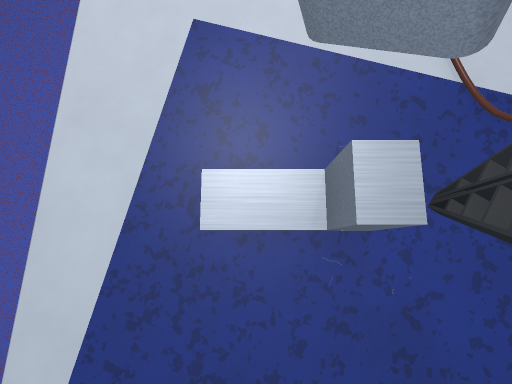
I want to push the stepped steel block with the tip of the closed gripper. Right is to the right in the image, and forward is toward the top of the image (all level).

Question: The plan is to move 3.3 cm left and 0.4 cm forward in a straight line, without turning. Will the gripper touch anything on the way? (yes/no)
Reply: yes
